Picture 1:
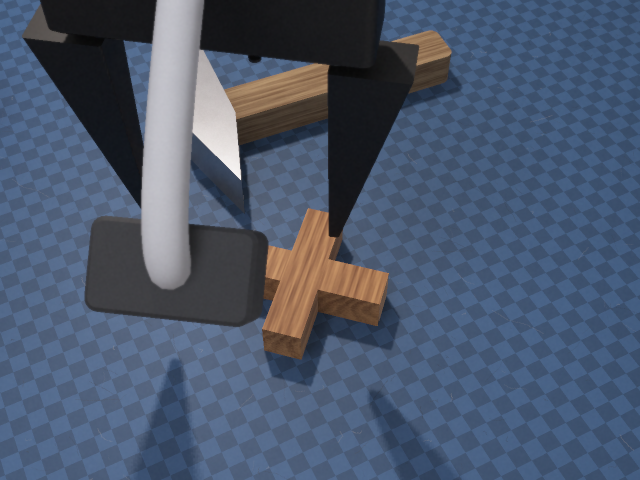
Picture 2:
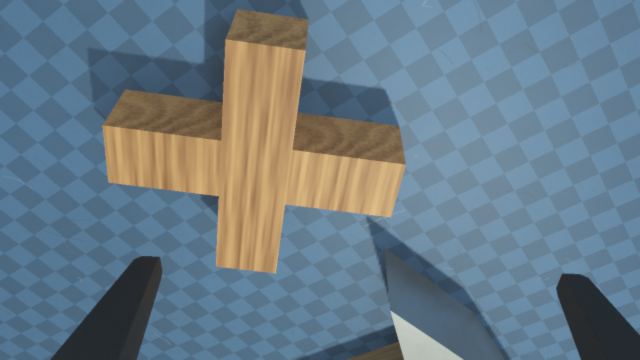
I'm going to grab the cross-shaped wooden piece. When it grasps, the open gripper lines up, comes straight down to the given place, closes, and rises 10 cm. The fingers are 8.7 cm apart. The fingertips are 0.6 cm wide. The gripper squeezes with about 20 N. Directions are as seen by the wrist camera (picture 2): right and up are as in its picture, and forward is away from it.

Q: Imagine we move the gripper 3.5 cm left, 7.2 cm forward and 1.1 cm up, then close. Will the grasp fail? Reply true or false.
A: false
